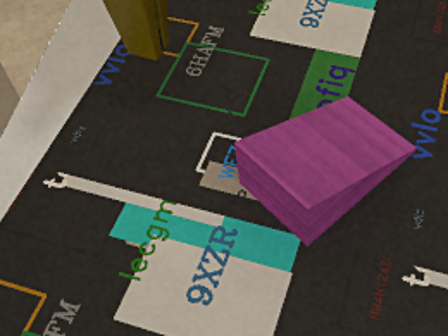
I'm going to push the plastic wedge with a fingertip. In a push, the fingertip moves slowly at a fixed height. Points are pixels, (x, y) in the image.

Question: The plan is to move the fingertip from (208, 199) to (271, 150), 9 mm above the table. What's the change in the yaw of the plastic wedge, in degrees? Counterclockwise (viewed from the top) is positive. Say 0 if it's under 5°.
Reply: -31
